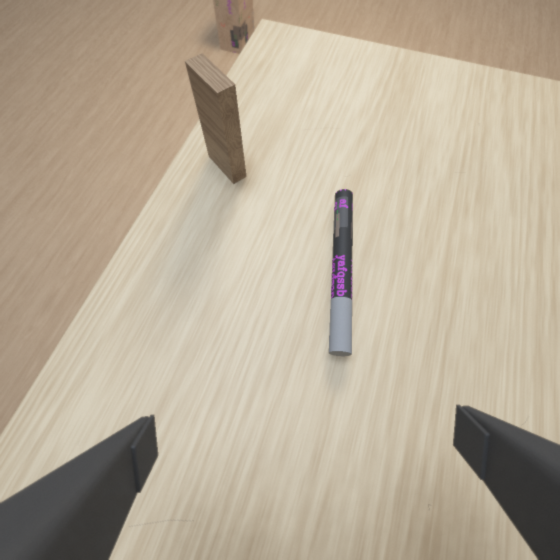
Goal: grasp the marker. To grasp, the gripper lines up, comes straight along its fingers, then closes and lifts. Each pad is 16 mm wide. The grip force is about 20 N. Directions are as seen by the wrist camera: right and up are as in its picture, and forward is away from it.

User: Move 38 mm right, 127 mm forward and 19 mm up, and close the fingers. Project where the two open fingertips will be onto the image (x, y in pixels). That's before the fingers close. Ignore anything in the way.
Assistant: [273, 326] and [414, 322]

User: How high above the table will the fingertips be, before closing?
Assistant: 9 mm

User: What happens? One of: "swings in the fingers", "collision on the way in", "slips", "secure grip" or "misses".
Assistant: secure grip

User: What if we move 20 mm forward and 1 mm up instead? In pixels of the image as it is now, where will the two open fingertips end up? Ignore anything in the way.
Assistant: [175, 409] and [428, 401]

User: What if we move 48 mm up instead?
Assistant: [156, 296] and [453, 288]

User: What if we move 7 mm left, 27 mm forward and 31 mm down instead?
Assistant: [165, 478] and [405, 469]

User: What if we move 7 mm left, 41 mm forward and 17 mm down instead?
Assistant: [174, 430] and [393, 423]
